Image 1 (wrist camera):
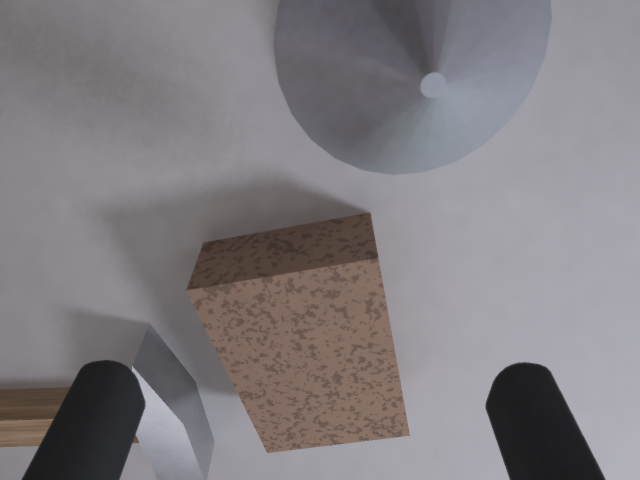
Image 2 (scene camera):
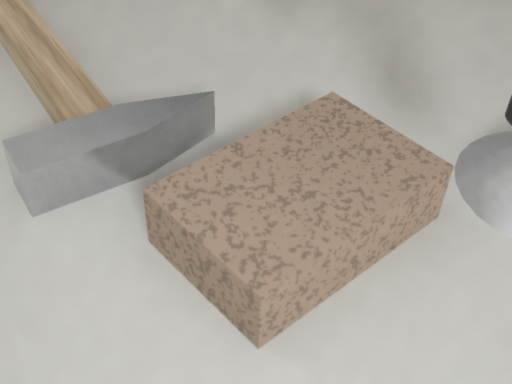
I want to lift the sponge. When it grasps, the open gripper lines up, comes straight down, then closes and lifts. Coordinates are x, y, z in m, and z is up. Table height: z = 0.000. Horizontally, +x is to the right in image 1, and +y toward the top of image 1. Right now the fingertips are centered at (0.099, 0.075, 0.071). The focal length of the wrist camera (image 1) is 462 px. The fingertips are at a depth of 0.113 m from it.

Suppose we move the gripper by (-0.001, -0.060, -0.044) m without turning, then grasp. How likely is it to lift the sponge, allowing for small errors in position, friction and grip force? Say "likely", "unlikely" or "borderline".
borderline
